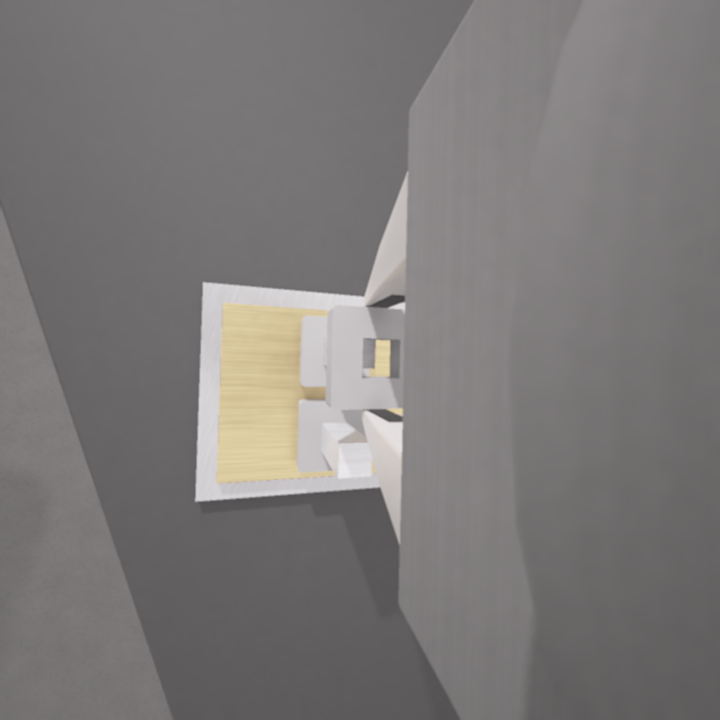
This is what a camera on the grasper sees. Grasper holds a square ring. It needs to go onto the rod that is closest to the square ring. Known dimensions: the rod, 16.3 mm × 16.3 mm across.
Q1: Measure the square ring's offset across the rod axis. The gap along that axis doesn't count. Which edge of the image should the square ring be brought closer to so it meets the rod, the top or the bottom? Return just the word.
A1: top
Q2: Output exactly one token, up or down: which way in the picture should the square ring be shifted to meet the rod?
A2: up
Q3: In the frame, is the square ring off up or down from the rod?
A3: down
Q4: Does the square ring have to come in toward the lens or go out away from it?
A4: in
